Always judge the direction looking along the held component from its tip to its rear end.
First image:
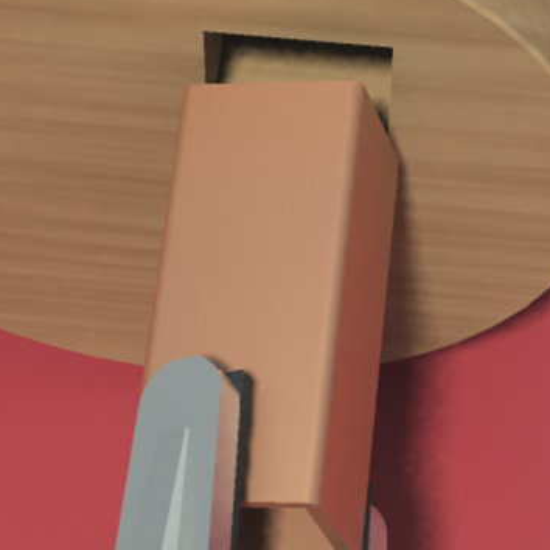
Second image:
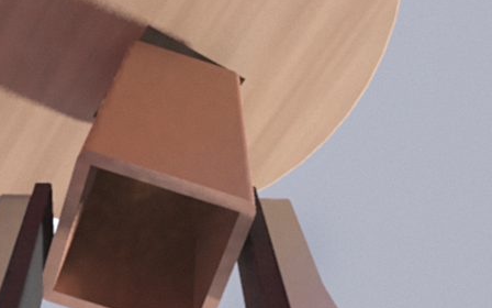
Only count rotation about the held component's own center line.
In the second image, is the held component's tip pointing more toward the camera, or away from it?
away
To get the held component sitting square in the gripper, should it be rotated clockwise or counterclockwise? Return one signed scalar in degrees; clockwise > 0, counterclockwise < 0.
+15.8
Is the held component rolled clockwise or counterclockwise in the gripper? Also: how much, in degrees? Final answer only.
counterclockwise, 15.8 degrees
